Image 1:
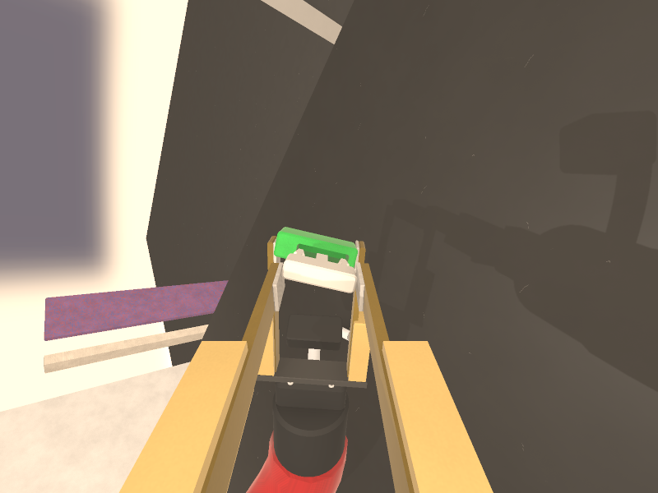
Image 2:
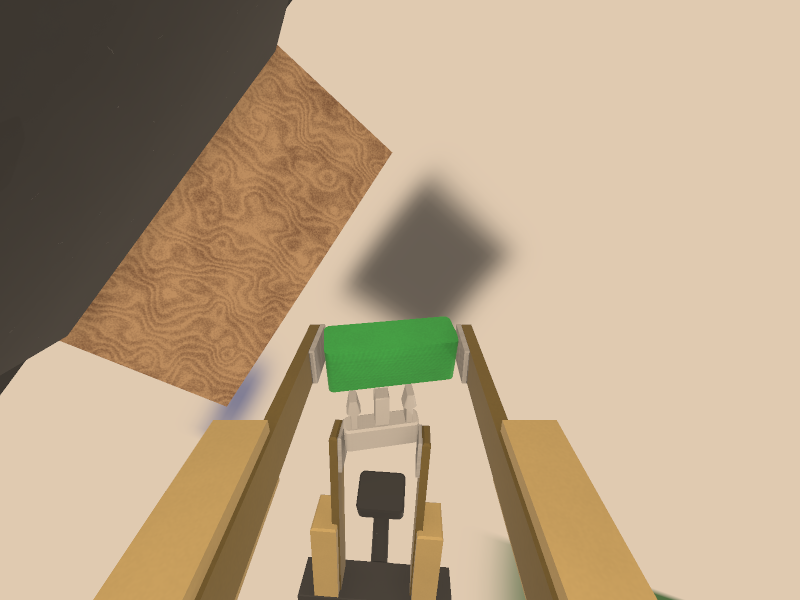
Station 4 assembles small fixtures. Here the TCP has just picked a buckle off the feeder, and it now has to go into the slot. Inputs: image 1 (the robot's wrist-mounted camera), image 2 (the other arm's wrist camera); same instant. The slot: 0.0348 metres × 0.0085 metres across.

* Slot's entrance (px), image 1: (322, 255)
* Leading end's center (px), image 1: (321, 259)
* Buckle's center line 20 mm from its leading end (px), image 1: (320, 268)
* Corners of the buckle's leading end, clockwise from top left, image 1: (298, 248), (346, 259), (343, 269), (296, 259)
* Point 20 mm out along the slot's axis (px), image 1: (321, 263)
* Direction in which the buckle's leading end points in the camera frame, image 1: [0.00, -0.20, 0.98]
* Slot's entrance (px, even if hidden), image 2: (380, 375)
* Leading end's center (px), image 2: (381, 392)
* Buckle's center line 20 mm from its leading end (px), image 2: (381, 420)
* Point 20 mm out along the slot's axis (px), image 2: (380, 404)
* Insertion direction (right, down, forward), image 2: [0.03, -0.82, -0.57]
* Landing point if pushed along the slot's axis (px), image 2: (381, 374)
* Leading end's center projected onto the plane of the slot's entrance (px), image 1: (321, 254)
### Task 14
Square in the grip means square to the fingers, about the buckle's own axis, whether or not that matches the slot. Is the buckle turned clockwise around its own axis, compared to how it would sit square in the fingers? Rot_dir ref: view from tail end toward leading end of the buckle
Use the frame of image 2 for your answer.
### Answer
Yes
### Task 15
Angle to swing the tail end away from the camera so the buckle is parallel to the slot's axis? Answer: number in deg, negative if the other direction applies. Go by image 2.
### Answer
0
